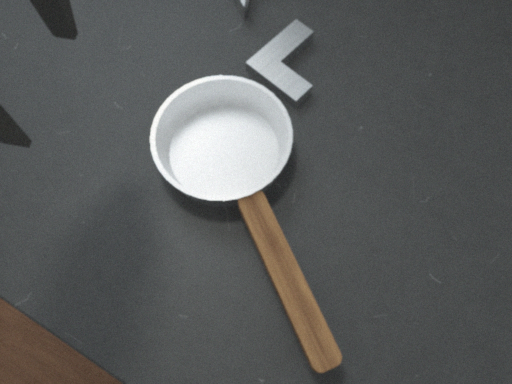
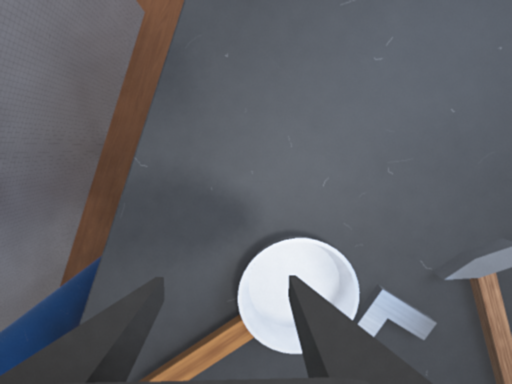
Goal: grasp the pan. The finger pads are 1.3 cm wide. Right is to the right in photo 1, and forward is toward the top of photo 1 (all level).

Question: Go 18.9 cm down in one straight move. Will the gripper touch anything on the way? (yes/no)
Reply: yes
